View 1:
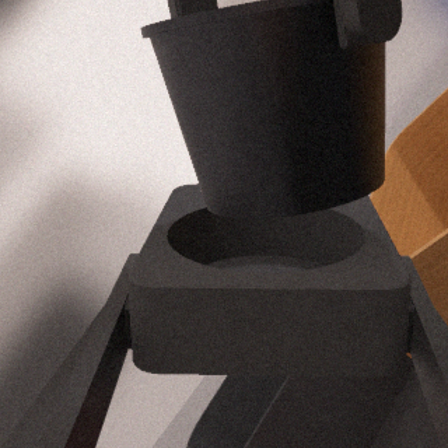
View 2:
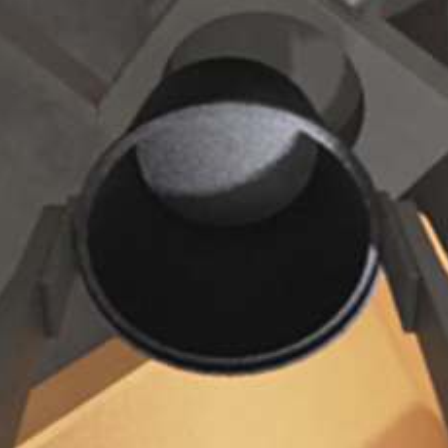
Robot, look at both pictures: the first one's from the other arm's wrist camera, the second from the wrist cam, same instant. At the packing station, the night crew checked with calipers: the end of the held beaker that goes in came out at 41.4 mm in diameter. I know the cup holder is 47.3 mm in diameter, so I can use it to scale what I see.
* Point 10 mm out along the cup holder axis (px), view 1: [265, 191]
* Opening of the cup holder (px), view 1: [265, 230]
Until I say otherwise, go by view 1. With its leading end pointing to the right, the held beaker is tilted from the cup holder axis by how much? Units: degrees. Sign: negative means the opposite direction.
10
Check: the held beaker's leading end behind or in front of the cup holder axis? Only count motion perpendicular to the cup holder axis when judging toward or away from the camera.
In front
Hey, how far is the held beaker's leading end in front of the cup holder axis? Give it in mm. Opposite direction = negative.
2.6
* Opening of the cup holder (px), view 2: [259, 107]
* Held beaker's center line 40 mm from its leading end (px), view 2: [228, 245]
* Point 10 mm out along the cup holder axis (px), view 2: [255, 129]
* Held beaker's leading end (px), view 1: [294, 188]
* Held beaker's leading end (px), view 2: [227, 145]
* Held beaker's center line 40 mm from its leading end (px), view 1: [265, 14]
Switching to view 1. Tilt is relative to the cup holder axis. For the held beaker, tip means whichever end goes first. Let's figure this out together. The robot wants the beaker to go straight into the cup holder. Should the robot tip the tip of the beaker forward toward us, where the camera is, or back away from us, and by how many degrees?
Back away from us, 2 degrees.
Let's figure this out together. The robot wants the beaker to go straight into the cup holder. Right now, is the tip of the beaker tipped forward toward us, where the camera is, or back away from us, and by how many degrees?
Forward toward us, 2 degrees.
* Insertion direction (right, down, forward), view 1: [0.00, 0.97, 0.24]
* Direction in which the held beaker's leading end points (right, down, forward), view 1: [0.17, 0.97, 0.19]
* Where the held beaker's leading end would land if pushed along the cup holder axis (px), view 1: [293, 235]
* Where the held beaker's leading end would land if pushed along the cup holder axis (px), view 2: [233, 119]
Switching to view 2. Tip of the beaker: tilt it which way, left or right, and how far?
6° to the right
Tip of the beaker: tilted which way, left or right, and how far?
6° to the left
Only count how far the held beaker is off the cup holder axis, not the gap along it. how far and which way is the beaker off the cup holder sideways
5.3 mm left
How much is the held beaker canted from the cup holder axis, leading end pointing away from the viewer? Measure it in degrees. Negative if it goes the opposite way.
8
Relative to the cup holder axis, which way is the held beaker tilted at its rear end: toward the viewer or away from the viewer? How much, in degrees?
Toward, 8°
